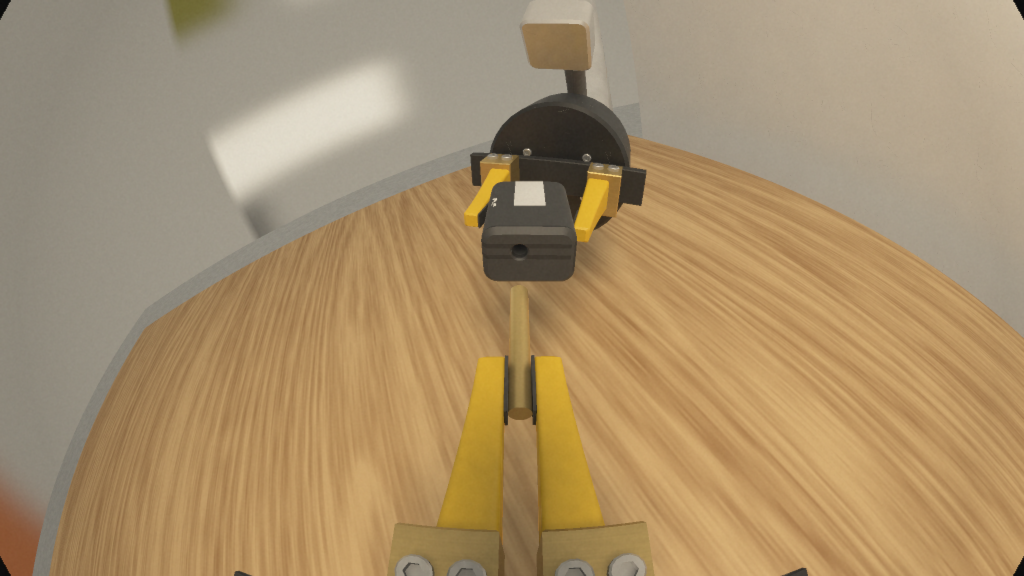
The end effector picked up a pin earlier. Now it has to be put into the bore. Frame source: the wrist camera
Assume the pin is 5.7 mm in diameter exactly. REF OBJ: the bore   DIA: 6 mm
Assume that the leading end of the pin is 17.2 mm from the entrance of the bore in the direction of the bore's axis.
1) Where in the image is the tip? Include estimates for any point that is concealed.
(519, 292)

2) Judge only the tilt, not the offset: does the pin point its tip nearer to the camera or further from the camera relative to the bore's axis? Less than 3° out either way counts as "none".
none

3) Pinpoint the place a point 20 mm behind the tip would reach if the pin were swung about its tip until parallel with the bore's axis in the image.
(517, 336)

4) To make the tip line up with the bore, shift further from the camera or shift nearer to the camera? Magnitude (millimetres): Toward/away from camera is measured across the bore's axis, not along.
4 mm nearer

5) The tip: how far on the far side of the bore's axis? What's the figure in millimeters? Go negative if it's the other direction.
4

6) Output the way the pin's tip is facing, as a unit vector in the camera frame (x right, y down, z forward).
[0.01, -0.61, 0.79]

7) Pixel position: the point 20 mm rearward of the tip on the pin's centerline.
(519, 336)

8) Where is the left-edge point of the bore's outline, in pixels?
(511, 251)

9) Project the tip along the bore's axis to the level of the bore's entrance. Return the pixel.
(519, 262)
